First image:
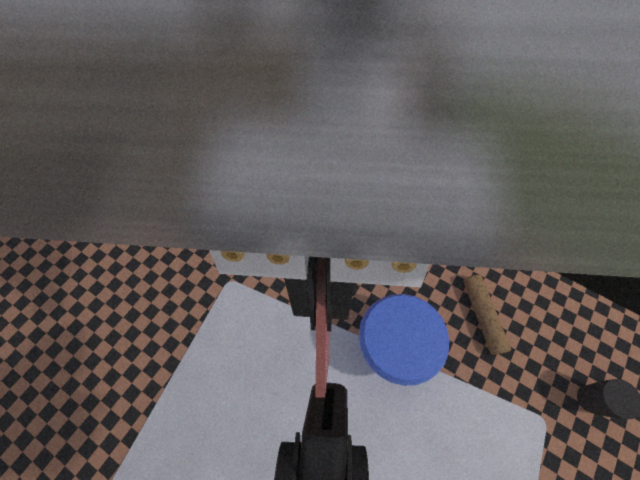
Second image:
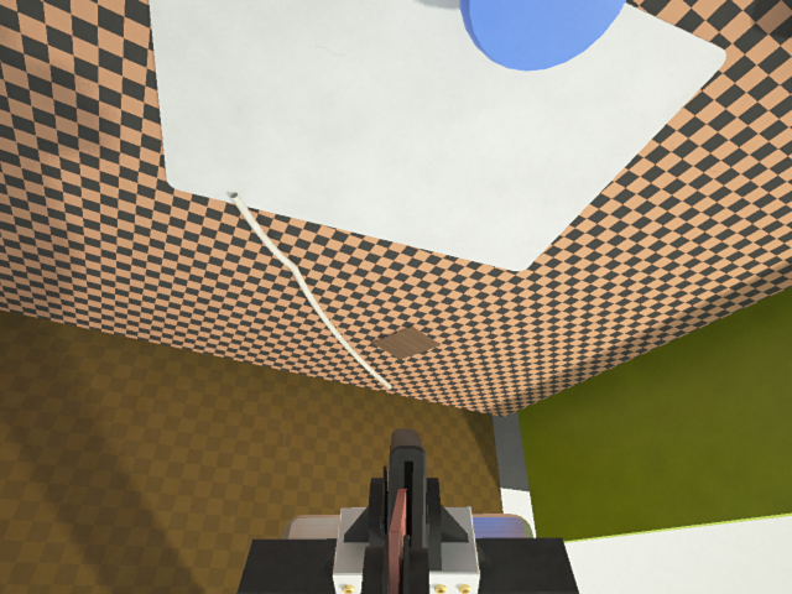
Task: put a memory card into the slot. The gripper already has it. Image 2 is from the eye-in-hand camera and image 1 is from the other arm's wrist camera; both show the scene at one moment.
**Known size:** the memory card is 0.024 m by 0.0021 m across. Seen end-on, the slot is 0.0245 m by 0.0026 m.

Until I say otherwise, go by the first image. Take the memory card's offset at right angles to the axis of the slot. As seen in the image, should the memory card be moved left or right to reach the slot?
Right

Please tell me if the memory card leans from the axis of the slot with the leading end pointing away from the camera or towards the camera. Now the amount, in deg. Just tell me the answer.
0°

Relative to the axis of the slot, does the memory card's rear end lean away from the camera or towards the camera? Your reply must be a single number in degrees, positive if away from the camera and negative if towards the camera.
0

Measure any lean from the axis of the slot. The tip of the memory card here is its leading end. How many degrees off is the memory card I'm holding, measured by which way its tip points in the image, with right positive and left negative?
4°

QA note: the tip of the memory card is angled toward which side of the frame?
Right

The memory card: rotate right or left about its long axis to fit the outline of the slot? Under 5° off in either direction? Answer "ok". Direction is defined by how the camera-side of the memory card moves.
ok

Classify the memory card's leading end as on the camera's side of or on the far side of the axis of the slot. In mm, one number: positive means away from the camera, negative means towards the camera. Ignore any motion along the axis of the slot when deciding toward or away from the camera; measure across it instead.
-5

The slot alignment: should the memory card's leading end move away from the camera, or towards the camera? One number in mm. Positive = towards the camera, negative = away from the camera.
-5
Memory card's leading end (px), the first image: [323, 377]
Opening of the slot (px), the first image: [328, 405]
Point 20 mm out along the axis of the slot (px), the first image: [334, 332]
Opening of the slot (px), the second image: [407, 505]
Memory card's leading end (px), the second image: [401, 536]
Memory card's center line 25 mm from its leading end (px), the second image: [395, 580]
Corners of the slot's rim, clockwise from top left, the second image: [404, 461], [413, 461], [411, 551], [402, 551]
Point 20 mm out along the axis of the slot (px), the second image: [410, 530]
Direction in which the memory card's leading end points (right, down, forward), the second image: [0.05, 0.16, 0.99]
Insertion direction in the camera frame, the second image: [-0.01, 0.15, 0.99]
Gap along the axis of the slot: 10 mm
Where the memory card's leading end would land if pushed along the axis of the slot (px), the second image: [400, 523]
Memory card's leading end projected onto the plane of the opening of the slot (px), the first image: [320, 414]

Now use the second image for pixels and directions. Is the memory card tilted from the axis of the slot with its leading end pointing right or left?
Right

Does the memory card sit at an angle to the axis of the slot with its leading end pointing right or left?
Right

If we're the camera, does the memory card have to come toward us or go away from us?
toward us

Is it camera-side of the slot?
No.
